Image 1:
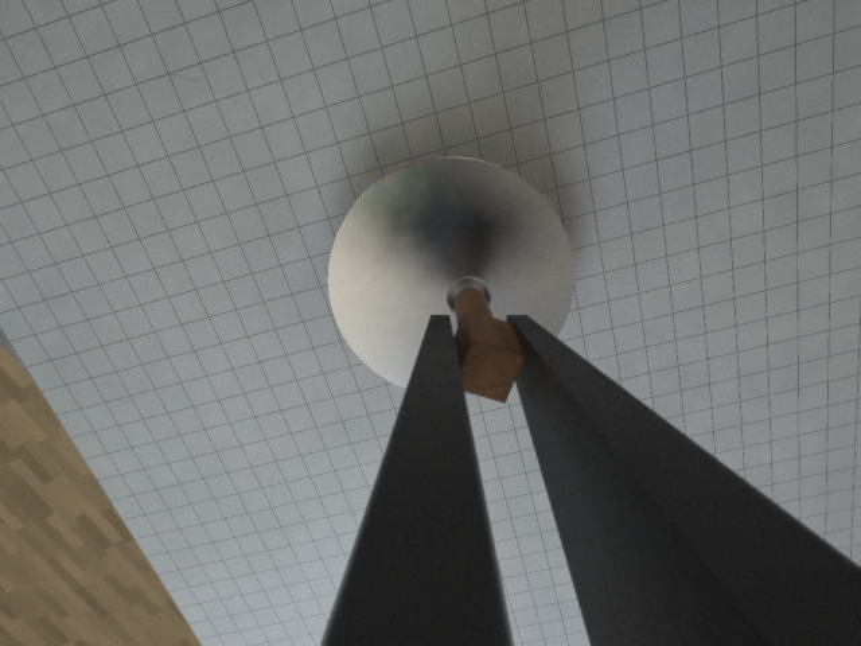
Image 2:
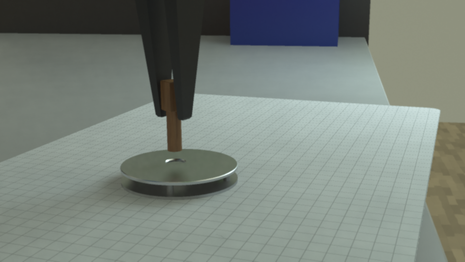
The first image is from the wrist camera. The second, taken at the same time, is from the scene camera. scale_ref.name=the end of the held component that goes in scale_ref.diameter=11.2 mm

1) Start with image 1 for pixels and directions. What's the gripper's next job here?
It's lined up and straight, so guide it straight in.
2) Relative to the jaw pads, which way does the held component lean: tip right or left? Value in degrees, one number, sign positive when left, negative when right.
0
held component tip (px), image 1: (470, 303)
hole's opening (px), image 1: (468, 298)
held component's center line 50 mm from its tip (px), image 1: (487, 366)
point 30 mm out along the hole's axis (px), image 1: (476, 327)
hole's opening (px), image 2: (175, 161)
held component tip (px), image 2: (174, 150)
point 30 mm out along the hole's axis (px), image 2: (174, 123)
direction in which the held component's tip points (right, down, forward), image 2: [0.01, 0.97, 0.23]
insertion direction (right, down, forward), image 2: [0.00, 0.97, 0.23]
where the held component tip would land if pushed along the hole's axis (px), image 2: (175, 161)
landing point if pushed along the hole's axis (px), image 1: (468, 295)
